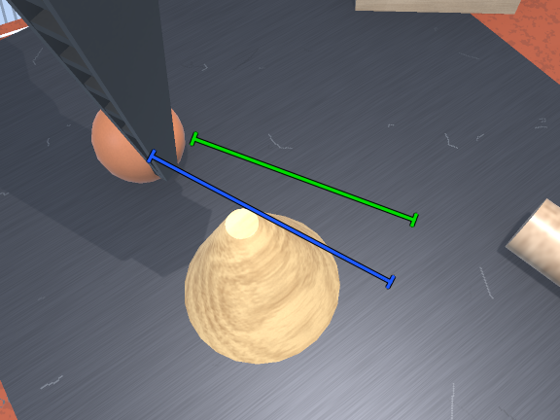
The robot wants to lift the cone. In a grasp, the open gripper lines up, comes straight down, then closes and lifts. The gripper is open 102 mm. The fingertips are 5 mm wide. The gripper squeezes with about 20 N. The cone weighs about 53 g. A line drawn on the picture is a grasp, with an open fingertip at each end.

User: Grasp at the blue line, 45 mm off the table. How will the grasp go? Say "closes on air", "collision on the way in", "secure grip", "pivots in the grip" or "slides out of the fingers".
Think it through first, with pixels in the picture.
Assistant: Open fingertips: [151, 156] and [390, 282]
Way in: clear.
The fingers overlap it by 7 mm from their tips.
They meet a corner or a slope.
That's too steep for friction to hold.
Answer: slides out of the fingers
